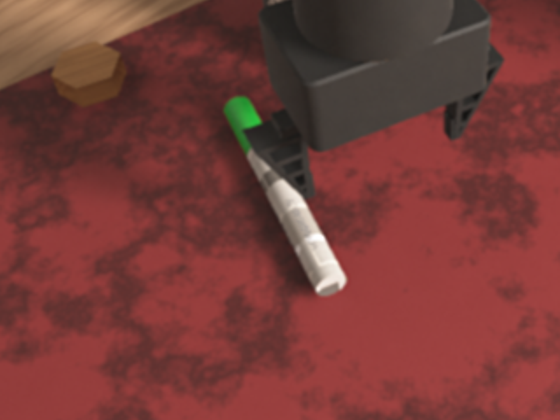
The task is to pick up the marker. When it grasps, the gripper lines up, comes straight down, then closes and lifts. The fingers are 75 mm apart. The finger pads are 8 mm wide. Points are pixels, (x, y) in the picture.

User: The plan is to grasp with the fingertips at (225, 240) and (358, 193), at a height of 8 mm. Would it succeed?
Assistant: Yes
